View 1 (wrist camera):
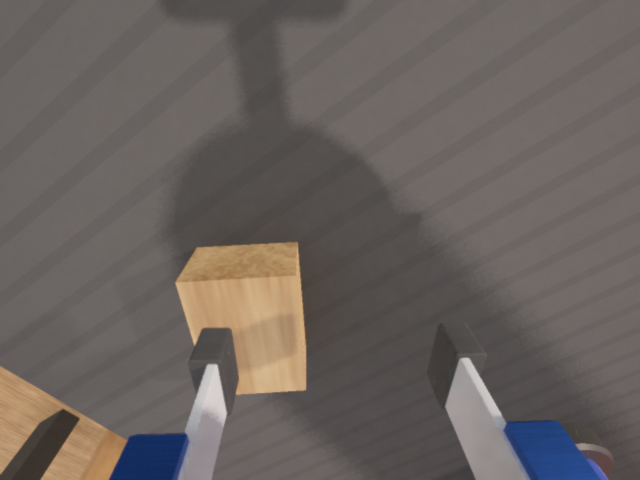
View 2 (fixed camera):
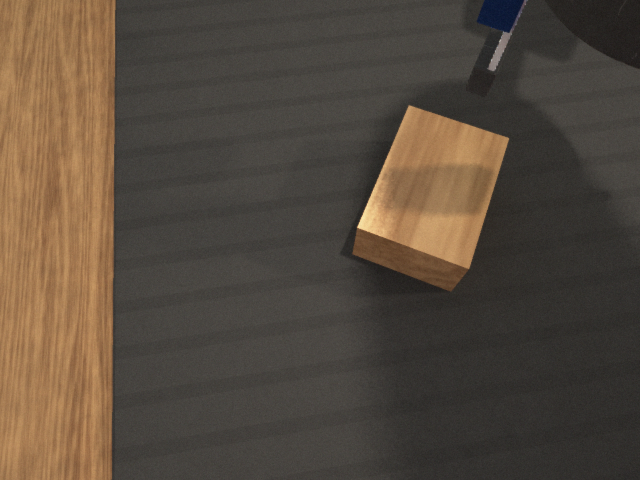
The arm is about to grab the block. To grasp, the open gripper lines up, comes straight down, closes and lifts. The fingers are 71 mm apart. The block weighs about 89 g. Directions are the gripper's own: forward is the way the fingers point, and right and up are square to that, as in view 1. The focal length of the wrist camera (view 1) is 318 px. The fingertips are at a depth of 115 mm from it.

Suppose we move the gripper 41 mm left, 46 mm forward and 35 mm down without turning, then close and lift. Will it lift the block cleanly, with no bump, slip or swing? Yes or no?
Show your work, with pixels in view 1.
Open fingertips: [182, 335] and [316, 332]
Their height above the table: 28 mm
Way in: clear.
The fingers overlap it by 5 mm from their tips.
Width at the pads: 56 mm
Once gripped, the pads press on it head-on.
Weight: about 89 g
Center of mass: [252, 320], 1 mm horizontally from the middle of where it's gripped
The pads can hold that.
Answer: Yes
